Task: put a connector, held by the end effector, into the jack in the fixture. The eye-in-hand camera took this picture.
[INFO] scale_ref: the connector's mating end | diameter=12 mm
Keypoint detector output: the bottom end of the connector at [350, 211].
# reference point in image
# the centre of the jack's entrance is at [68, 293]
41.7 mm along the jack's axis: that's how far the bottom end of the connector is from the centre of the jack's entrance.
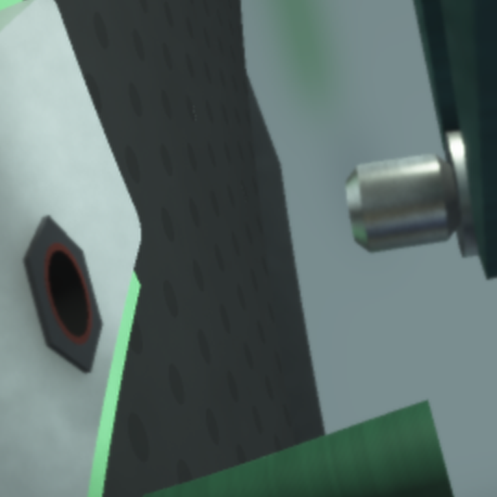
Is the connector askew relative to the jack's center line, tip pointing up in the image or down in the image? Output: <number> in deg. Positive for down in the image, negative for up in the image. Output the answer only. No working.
-5

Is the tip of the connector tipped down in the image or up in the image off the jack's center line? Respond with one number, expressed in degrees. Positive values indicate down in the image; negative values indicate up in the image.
-5

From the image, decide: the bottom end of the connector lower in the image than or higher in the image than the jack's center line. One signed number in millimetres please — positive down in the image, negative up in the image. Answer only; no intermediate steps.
0.0

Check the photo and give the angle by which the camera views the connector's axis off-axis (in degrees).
87

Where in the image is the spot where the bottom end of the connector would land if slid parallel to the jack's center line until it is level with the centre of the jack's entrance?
[68, 293]
